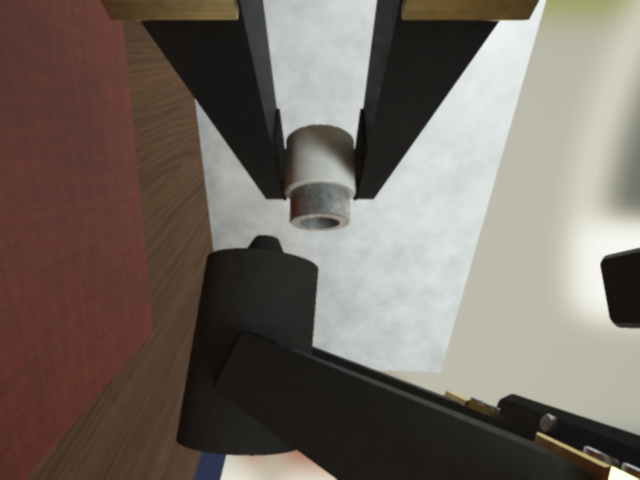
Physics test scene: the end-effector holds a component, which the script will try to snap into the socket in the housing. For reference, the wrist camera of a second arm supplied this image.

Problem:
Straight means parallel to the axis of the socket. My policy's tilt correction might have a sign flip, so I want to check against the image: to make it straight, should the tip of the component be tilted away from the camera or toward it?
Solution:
The tip should be tilted toward the camera.
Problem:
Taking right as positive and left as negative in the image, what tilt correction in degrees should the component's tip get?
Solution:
-4.2°
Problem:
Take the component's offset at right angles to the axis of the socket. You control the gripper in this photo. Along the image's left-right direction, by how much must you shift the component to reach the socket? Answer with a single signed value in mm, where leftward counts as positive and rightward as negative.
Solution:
-13.9 mm
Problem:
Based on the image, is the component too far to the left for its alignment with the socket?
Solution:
Yes
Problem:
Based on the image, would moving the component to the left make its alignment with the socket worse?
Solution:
Yes
